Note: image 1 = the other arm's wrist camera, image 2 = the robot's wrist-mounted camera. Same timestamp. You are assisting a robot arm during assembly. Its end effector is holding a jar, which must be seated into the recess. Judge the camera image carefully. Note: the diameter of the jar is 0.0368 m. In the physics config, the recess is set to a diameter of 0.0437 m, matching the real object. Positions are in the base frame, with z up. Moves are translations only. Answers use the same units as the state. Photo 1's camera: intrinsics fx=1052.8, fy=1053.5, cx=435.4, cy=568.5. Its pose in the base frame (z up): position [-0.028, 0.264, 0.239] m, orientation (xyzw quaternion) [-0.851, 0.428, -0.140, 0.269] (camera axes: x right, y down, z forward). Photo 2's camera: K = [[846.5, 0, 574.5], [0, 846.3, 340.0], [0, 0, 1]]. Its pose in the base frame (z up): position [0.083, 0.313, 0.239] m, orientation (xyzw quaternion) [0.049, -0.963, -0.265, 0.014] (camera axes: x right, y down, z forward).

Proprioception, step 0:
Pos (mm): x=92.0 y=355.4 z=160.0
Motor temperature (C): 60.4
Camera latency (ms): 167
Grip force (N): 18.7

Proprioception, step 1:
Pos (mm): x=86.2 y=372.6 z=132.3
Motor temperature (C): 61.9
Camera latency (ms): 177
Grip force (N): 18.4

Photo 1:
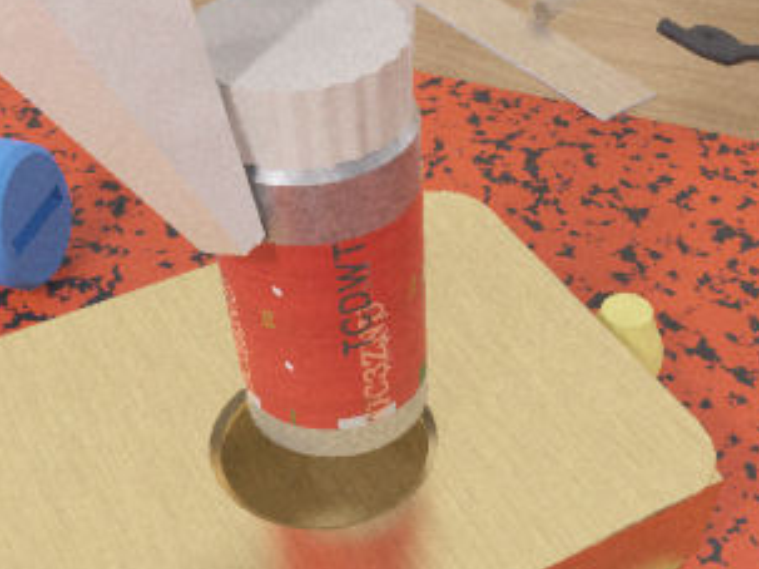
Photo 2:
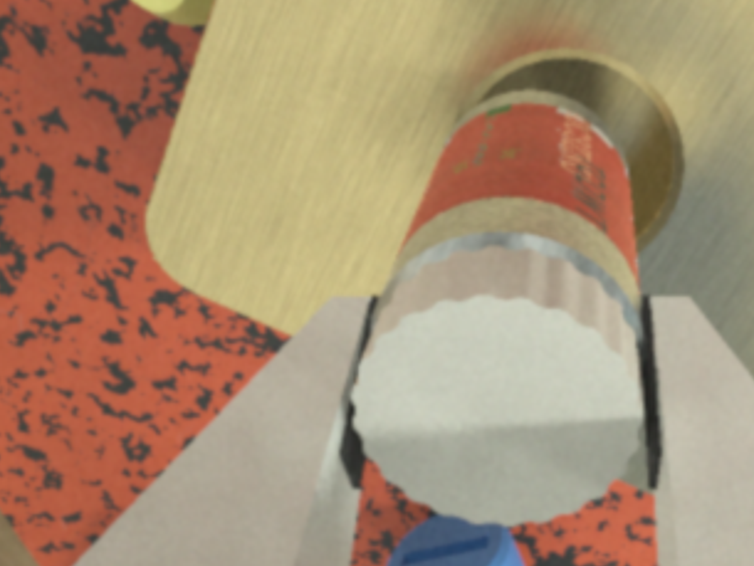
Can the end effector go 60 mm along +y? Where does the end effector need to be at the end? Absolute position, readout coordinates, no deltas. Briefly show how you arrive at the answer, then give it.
Now at x=86.2 y=372.6 z=132.3
Move by x=0.0 y=60.0 z=0.0
x: 86.2 + 0.0 = 86.2
y: 372.6 + 60.0 = 432.6
z: 132.3 + 0.0 = 132.3
Final answer: x=86.2 y=432.6 z=132.3
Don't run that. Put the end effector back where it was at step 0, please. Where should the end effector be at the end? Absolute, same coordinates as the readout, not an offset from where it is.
x=92.0 y=355.4 z=160.0
